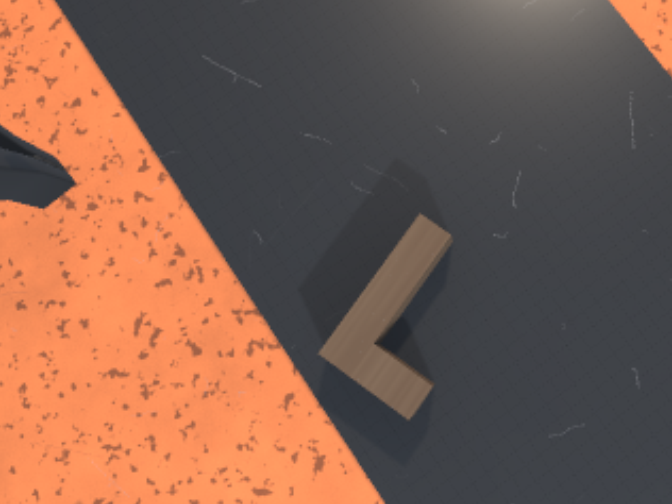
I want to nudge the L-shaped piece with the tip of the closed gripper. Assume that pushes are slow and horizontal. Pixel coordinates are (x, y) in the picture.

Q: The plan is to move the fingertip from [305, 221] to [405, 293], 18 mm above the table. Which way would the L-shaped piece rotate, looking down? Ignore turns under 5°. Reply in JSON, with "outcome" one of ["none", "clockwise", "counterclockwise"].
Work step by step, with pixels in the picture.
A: In the picture, it goes mostly right.
The center of mass is at [390, 319].
The push's line passes above the center of mass.
Pushing right, above the center of mass, turns it clockwise.
Answer: {"outcome": "clockwise"}
